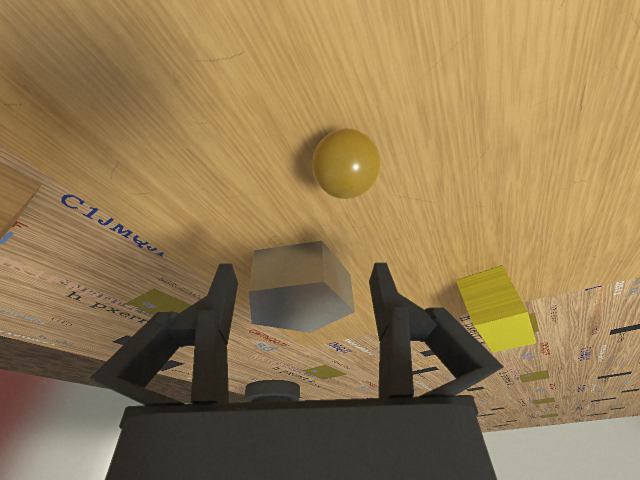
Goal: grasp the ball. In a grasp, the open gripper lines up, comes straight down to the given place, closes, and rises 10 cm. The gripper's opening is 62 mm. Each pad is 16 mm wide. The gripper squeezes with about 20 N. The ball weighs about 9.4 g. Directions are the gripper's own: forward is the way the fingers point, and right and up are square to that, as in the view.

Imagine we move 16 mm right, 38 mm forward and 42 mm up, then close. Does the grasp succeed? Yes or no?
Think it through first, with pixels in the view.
Open fingertips: (268, 144) and (410, 146)
Their height above the table: 15 mm
Way in: clear.
The fingers overlap it by 16 mm from their tips.
Width at the pads: 30 mm
Once gripped, the pads press on it about 10° from head-on.
Weight: about 9.4 g
Center of mass: (346, 164), 8 mm horizontally from the middle of where it's gripped
The pads can hold that.
Answer: Yes

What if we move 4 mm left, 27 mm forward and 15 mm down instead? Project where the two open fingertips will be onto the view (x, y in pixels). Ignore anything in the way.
(239, 247) and (352, 246)

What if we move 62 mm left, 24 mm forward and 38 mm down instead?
(145, 276) and (251, 275)

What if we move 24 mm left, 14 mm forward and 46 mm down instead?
(212, 297) and (315, 295)

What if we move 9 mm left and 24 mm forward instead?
(224, 233) and (347, 233)
